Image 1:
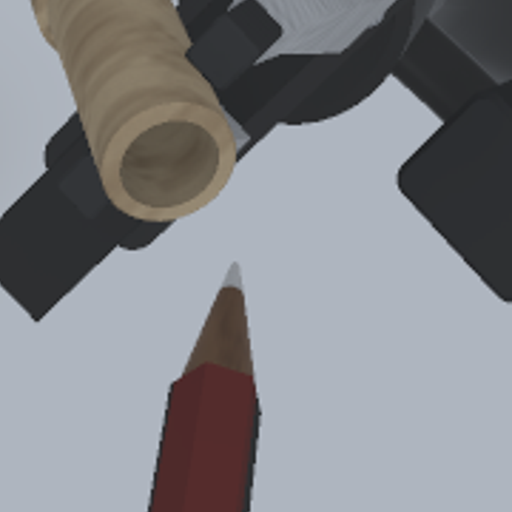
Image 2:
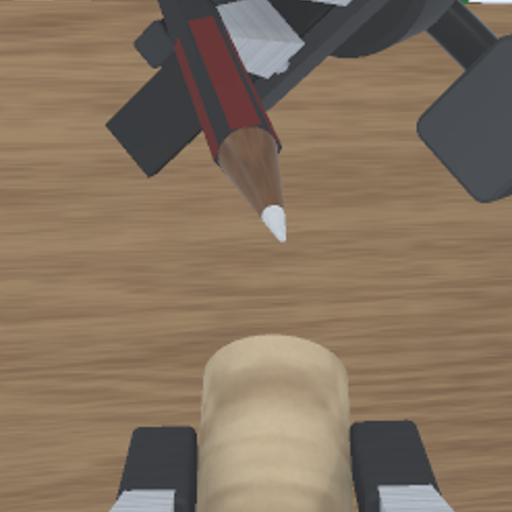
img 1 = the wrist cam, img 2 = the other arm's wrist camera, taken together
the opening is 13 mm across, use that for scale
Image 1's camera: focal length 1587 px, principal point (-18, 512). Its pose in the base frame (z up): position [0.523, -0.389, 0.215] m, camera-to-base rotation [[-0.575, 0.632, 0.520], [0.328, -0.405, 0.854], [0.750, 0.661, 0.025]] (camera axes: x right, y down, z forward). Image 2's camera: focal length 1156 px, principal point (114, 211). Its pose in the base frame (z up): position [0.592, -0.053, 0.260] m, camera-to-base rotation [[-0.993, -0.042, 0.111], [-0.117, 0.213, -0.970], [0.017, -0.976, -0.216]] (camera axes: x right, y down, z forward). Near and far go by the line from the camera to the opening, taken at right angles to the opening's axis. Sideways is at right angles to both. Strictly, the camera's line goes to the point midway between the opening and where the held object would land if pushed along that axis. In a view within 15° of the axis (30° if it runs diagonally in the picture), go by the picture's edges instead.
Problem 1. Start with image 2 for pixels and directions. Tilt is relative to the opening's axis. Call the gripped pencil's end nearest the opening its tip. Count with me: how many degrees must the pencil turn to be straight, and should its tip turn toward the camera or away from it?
15 degrees, away from the camera.
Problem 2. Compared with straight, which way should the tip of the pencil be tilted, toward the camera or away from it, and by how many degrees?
Away from the camera, 15°
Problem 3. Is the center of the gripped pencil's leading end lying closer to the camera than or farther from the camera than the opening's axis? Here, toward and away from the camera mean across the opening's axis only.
closer
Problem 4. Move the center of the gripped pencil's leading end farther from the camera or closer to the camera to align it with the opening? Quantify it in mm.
4.5 mm farther
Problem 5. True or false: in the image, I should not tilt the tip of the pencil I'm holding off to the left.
False
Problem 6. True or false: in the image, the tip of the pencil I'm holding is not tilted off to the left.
True
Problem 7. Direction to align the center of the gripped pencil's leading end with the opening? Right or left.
left
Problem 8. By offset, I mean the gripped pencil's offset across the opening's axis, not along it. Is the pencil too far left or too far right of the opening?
right
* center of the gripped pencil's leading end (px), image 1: (235, 265)
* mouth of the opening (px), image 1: (169, 165)
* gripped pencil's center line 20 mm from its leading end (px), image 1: (219, 372)
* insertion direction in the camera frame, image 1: [-0.13, -0.70, 0.70]
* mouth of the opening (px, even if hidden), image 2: (275, 377)
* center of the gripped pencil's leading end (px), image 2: (282, 238)
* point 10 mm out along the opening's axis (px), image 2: (276, 314)
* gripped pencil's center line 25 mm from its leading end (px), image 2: (247, 152)
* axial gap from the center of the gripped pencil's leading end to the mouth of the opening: 19.4 mm
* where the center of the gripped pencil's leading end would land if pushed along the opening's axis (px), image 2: (281, 355)
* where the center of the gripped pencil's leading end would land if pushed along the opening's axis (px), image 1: (198, 177)
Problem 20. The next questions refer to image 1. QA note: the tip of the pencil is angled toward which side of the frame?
Right
